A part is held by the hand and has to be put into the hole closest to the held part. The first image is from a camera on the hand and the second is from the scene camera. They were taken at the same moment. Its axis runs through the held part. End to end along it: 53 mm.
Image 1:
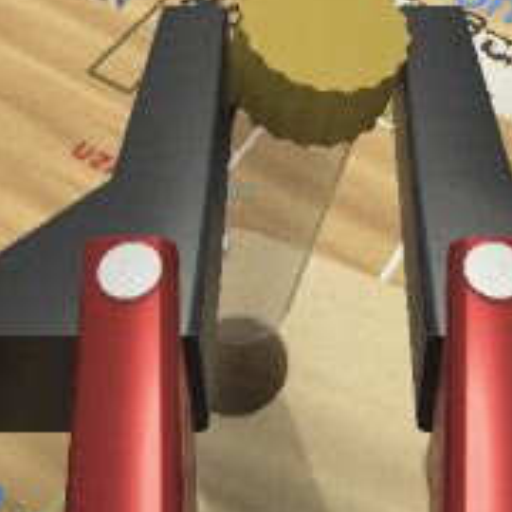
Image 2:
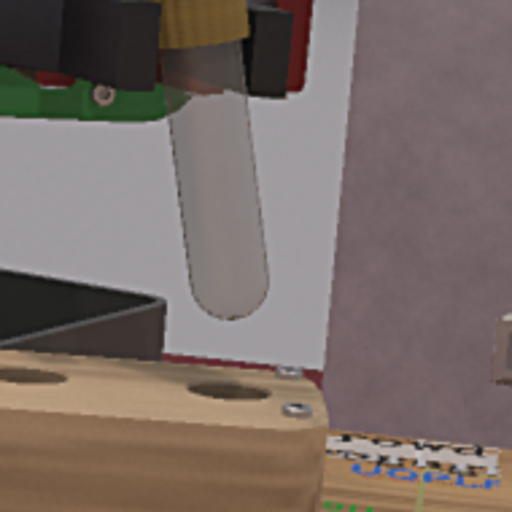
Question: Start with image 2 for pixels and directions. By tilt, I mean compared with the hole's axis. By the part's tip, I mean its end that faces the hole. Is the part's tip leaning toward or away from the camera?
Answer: It's leaning away from the camera.
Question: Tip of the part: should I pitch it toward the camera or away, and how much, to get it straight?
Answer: Toward, 3°
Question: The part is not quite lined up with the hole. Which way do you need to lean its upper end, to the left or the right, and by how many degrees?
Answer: To the right, 12°
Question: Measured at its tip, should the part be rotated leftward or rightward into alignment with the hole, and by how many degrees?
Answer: Leftward, 12°
